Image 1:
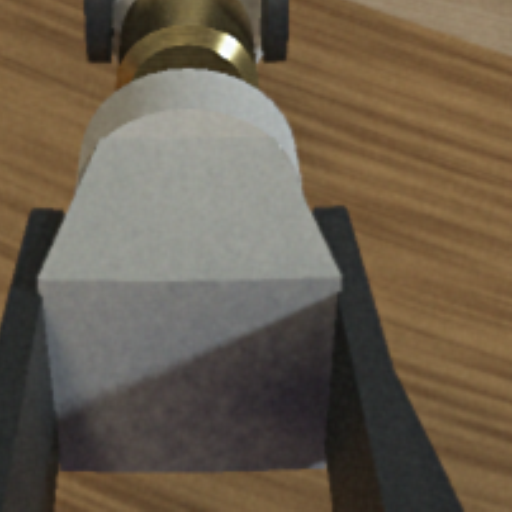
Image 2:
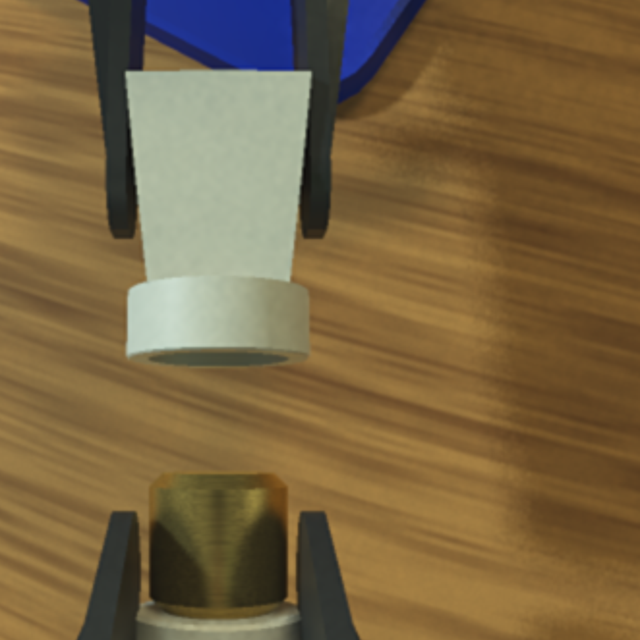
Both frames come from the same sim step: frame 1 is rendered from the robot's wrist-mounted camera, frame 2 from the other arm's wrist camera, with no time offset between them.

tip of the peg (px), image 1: [187, 95]
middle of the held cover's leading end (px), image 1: [188, 161]
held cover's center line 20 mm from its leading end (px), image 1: [189, 260]
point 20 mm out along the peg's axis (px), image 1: [188, 177]
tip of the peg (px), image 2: [218, 472]
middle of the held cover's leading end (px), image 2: [218, 359]
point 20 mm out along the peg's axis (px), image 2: [218, 335]
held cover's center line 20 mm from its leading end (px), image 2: [218, 226]
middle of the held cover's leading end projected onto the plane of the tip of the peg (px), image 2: [218, 472]
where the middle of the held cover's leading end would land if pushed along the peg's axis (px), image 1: [187, 95]

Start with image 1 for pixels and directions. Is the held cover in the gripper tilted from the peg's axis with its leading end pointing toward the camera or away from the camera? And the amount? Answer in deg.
0°
